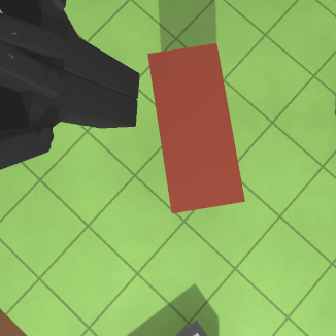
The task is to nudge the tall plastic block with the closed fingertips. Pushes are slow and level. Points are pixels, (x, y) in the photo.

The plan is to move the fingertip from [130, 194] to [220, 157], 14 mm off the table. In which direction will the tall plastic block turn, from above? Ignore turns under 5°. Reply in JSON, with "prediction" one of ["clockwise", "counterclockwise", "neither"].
{"prediction": "counterclockwise"}
